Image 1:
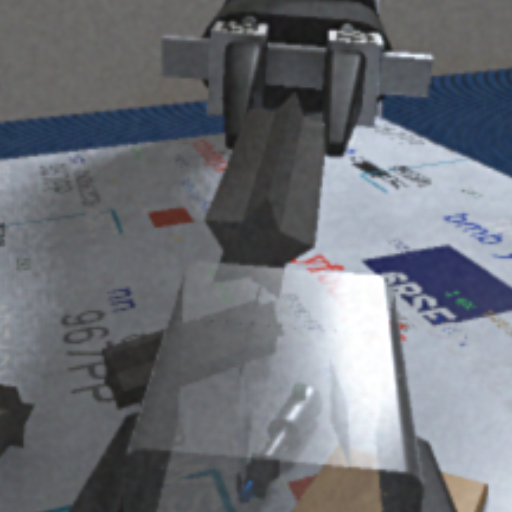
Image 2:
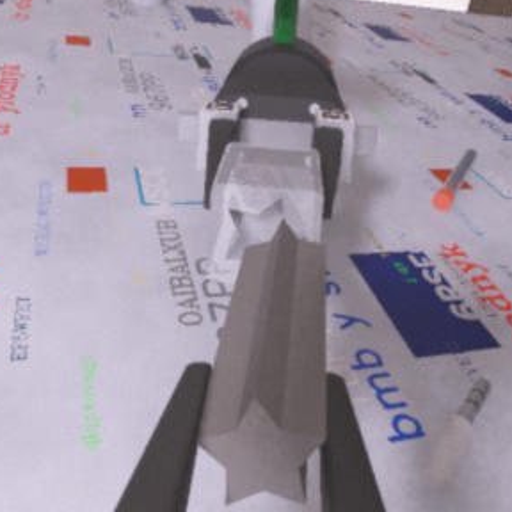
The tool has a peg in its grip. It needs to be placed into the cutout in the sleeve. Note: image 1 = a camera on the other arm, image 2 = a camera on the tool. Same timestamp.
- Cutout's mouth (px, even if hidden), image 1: (282, 355)
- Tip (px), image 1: (255, 250)
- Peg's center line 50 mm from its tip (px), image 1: (280, 150)
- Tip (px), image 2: (286, 257)
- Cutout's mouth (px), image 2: (264, 237)
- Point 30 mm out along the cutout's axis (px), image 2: (257, 292)
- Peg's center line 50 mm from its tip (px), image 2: (268, 394)
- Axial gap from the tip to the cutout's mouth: 22 mm
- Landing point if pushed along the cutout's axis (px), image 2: (287, 220)
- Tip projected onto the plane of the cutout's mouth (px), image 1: (244, 319)

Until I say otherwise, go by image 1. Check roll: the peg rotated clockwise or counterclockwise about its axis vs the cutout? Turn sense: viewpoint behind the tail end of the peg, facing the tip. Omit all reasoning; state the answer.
Counterclockwise

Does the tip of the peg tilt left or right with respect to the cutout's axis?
Left

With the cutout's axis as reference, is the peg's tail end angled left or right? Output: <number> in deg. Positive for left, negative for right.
-3

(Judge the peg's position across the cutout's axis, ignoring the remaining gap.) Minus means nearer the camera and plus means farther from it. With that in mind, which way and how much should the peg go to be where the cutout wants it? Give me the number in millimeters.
+6 mm

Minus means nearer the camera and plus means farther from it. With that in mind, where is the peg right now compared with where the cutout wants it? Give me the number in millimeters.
-6 mm
